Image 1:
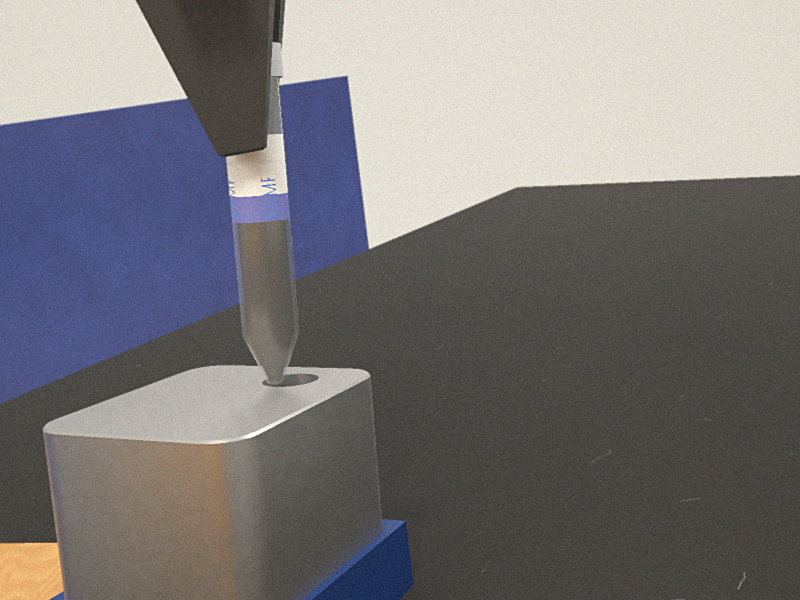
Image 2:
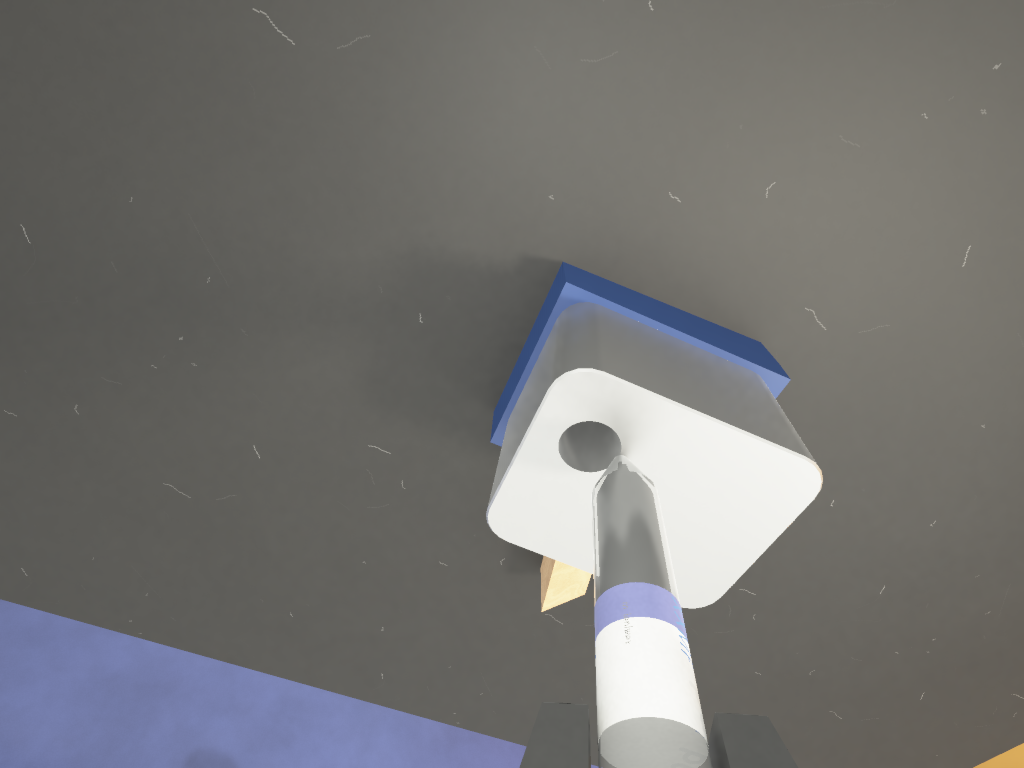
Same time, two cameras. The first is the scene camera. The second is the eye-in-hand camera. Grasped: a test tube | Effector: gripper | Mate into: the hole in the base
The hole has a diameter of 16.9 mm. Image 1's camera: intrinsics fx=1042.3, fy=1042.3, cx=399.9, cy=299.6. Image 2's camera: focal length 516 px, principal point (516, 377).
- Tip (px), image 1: (275, 382)
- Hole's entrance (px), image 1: (290, 380)
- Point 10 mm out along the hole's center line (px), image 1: (287, 347)
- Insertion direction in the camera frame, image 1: [0.07, 0.99, 0.15]
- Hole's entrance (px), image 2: (589, 447)
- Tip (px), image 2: (620, 461)
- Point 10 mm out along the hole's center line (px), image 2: (589, 470)
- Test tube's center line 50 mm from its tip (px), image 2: (639, 626)
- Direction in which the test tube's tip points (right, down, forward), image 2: [0.11, -0.47, 0.88]
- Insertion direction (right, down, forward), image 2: [0.11, -0.47, 0.87]
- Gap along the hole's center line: 1.4 mm
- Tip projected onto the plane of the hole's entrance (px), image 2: (620, 458)
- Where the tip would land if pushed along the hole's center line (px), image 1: (275, 387)

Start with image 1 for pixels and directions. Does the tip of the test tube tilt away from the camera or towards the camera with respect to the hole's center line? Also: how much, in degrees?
0 deg

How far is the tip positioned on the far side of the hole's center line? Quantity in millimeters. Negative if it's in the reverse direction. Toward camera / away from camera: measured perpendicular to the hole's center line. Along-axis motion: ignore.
-7.8

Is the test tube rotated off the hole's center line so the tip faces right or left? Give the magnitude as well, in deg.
0 deg

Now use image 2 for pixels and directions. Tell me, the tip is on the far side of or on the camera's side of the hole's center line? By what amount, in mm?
Far side, 3.9 mm

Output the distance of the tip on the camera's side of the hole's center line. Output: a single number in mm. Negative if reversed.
-3.9
